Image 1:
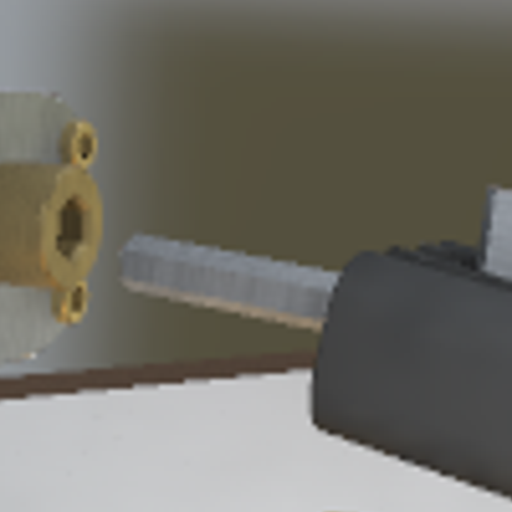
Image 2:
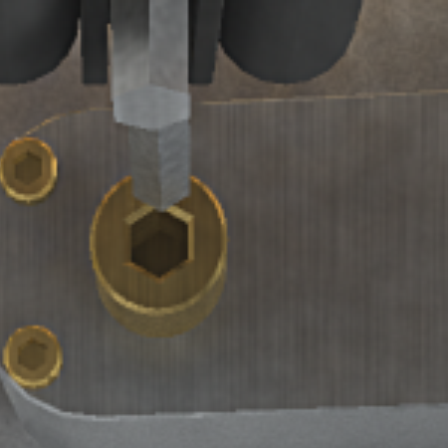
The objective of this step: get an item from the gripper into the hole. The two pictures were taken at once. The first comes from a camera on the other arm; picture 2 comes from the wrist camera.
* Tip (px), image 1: (129,260)
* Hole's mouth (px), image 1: (74,228)
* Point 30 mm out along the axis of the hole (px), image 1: (375,256)
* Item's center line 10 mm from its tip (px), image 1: (226,280)
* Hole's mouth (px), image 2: (158,240)
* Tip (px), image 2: (161,180)
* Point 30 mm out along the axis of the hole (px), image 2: (147,84)
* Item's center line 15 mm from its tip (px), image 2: (156,80)
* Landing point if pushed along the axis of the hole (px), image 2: (163,209)
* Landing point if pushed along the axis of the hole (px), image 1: (70,254)

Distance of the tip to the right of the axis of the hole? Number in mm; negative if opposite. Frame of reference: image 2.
0.6

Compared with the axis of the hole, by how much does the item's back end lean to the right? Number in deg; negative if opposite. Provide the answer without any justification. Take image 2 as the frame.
0

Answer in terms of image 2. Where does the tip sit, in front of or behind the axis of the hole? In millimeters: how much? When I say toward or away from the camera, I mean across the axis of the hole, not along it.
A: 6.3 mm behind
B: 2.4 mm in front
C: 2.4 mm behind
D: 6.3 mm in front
C

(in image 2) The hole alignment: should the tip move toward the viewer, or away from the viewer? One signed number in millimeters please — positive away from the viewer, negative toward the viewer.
-2.4

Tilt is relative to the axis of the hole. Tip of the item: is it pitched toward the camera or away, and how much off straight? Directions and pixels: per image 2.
Toward, 5°

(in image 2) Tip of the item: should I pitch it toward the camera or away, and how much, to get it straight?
Away, 5°

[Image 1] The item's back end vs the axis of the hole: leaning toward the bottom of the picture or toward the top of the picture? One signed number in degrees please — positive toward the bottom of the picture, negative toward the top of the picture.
5

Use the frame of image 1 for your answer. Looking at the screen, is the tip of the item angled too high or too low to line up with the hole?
Too high
